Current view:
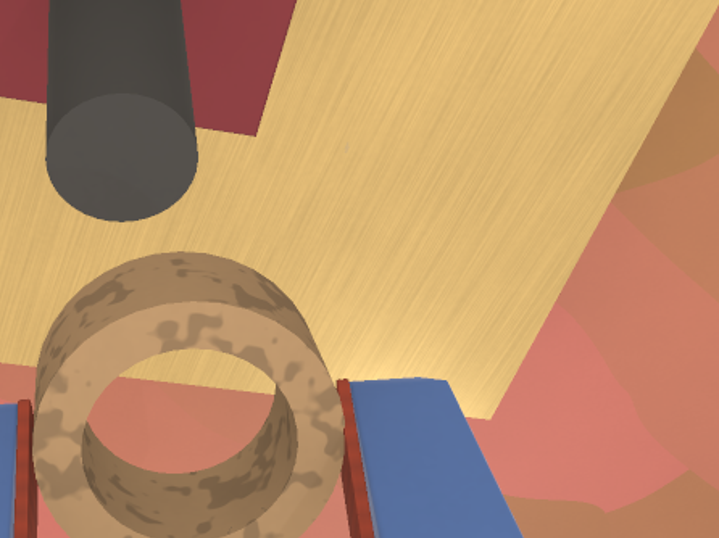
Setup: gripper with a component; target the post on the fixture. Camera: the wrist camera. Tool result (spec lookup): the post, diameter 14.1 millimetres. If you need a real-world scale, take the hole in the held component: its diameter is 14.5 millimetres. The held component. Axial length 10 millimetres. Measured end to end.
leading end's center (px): (178, 386)
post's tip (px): (122, 160)
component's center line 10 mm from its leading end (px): (189, 447)
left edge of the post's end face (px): (46, 164)
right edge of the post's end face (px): (198, 155)
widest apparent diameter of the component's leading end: 284 px
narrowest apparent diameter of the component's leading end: 257 px
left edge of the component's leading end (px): (36, 397)
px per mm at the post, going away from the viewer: 9.2
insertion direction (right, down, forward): [-0.06, -0.73, 0.68]
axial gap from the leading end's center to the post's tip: 32.7 mm
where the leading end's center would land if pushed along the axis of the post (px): (158, 134)
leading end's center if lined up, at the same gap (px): (133, 413)

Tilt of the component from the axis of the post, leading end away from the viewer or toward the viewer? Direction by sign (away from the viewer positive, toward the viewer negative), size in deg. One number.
+20

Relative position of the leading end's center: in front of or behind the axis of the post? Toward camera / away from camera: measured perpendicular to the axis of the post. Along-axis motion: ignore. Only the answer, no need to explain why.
in front

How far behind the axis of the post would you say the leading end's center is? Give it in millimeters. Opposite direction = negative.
-2.6
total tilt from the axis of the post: 20°
